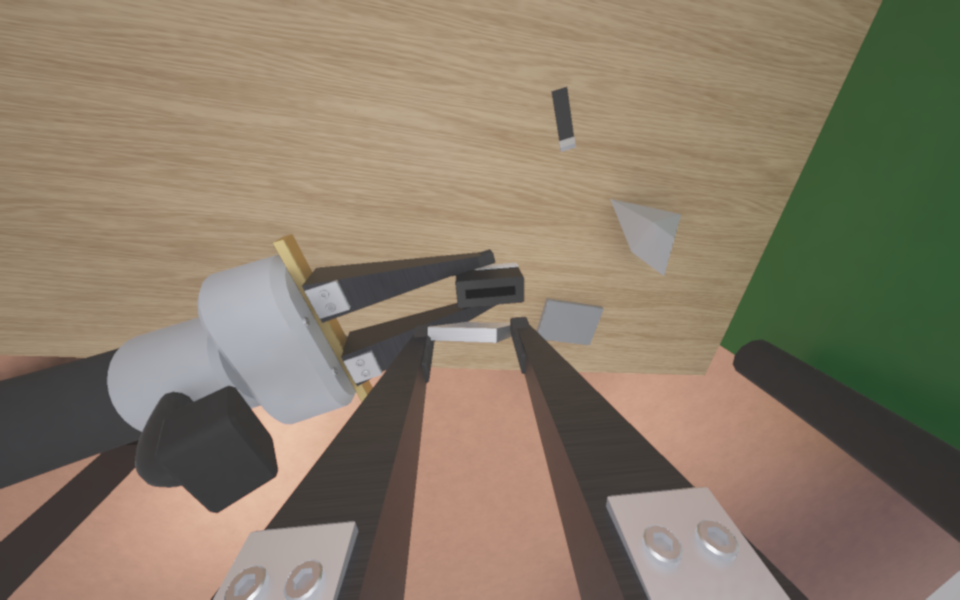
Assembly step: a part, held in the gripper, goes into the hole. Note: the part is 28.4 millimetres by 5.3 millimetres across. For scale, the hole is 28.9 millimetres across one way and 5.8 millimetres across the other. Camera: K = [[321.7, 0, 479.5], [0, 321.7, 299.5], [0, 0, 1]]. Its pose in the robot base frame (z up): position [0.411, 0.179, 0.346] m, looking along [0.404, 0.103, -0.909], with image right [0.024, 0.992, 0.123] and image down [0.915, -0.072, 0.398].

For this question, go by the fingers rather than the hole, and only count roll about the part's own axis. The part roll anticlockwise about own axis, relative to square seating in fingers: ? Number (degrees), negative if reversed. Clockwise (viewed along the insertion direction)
-5
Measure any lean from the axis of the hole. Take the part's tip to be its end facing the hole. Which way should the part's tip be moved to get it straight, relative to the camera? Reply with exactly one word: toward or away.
toward
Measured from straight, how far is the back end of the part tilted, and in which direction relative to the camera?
30°, toward the camera
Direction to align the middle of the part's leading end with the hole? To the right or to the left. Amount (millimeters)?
2.7 mm right
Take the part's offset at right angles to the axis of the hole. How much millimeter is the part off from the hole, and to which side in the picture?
2.7 mm to the left
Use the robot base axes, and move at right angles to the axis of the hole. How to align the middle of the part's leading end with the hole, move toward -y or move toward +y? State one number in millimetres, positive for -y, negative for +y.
-1.6
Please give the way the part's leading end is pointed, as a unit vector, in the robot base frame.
[0.41, 0.42, -0.81]
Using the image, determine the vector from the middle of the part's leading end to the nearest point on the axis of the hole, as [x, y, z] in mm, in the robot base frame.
[-7.0, 1.6, 0.2]
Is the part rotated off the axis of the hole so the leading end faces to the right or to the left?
right
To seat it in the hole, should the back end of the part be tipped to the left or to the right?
right
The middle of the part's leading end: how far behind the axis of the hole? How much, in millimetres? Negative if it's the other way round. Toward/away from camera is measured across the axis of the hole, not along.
6.6
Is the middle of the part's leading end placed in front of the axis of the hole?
no
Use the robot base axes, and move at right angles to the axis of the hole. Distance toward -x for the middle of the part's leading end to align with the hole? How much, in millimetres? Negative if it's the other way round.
7.0
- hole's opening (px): (490, 292)
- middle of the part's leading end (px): (492, 327)
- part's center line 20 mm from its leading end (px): (479, 330)
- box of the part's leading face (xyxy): [466, 322, 519, 333]
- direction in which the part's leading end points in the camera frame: [0.32, 0.02, 0.95]
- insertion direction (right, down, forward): [-0.06, -0.42, 0.91]
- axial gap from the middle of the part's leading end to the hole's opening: 28.3 mm
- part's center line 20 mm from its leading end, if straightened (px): (496, 349)
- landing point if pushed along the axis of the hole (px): (487, 303)
